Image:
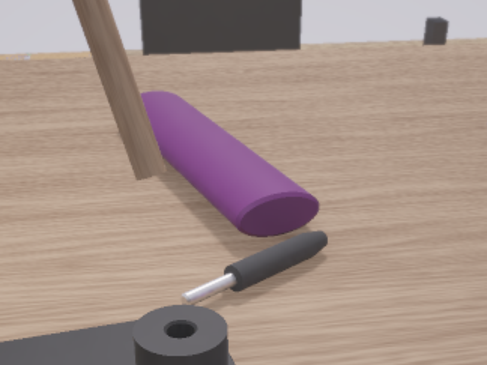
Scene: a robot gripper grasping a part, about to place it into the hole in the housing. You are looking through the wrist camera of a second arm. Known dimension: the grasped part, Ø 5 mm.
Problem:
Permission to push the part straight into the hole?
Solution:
Not yet. Swing the part's top 16° right and 16° to the near side, pivoting on its tip. Move the part 3.3 mm right and 0.8 mm to the far side. Then guide it straight in.
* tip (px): (151, 175)
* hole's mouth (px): (180, 328)
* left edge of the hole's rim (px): (166, 329)
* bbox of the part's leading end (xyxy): [136, 170, 166, 180]
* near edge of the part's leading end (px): (150, 177)
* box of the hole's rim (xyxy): [166, 321, 194, 336]
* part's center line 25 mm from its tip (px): (93, 8)
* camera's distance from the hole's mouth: 13.4 cm
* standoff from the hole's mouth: 29.4 mm
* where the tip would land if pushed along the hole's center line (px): (162, 332)
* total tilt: 22°
